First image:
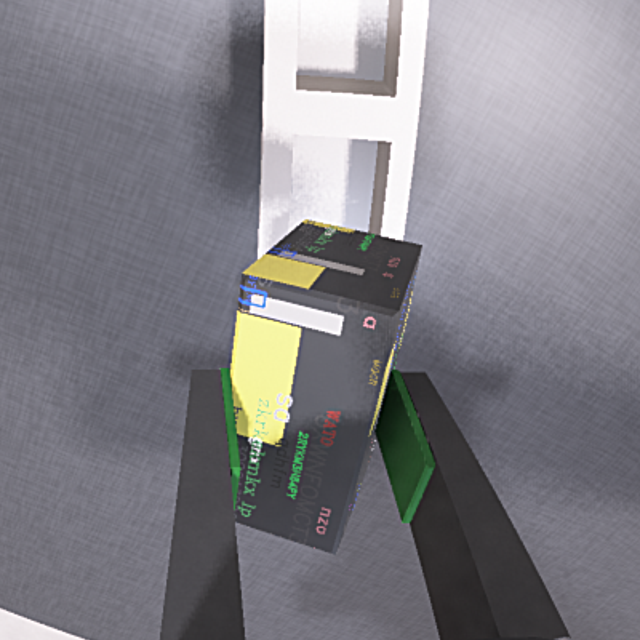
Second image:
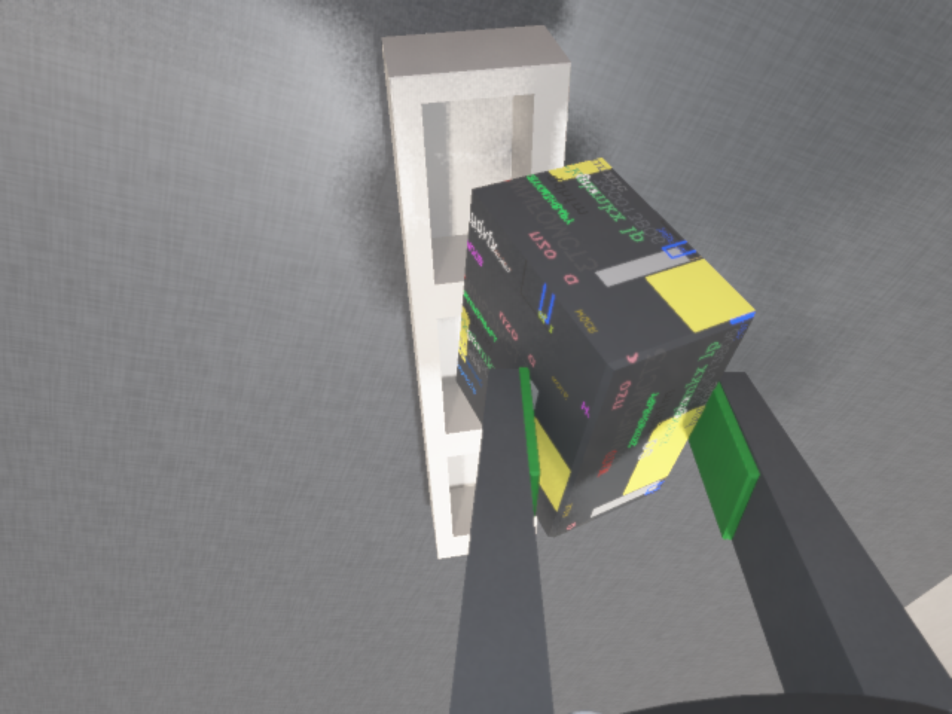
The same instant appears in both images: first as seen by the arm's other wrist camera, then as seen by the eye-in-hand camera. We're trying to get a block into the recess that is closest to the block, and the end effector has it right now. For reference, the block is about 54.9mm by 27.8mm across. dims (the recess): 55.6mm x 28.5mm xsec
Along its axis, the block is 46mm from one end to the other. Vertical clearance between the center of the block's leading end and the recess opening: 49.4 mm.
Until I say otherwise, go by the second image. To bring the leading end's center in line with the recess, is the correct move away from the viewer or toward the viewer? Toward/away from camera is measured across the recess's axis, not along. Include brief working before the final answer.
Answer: The second image: leading end at [519, 278], recess at [479, 198]
The first image: leading end at [344, 337], recess at [335, 225]
Let g be the gap along the axis, d the offset away from the second image's camera, and s the offset to the right in the second image
s ≈ 2.6 mm
In the second image it looks 18.7 mm out along the axis: 0.52 g + 0.85 d - 0.01 s = 18.7
In the first image it looks 27.2 mm out along the axis: 0.4 g - 0.92 d + 0.03 s = 27.2
Solving: g = 49.2 mm, d = -8.1 mm
So: away
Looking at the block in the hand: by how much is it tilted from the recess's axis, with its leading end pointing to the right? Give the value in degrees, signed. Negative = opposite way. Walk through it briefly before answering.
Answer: Leading end at [519, 278]
30 mm back along its center line: [594, 379]
If it were straight, that would be at [553, 375]
The difference has a component of 38.1 px to the right
At about 5.38 px/mm, that's 38.1 / 5.38 = 7.1 mm
Its tail end leans asin(7.1 / 30) = 14° that way, so its leading end points to the left
So: -14
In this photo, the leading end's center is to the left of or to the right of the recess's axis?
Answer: right
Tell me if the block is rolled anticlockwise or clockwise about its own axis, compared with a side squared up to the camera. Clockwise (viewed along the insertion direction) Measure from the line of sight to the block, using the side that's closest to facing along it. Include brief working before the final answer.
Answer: Across its leading end, its midline runs from [464, 294] to [570, 263]
Square to the camera, that would run from [470, 315] to [568, 241]
So it's rolled about 32° clockwise
So: clockwise
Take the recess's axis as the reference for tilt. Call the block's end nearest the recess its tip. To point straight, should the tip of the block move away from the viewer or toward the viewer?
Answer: away
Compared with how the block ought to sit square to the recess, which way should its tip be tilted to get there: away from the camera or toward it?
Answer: Away from the camera
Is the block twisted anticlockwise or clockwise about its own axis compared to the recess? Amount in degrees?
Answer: 3° clockwise
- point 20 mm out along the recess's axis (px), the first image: [340, 254]
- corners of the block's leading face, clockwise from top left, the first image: [309, 222], [418, 247], [372, 441], [279, 414]
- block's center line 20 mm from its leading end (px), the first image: [325, 372]
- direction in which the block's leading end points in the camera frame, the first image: [0.42, -0.40, 0.81]
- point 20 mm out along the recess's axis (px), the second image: [493, 238]
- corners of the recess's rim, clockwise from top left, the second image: [421, 103], [534, 93], [527, 274], [434, 285]
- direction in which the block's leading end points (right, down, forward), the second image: [-0.44, -0.70, 0.56]
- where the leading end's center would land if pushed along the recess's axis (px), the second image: [480, 169]
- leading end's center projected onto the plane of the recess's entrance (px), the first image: [332, 251]
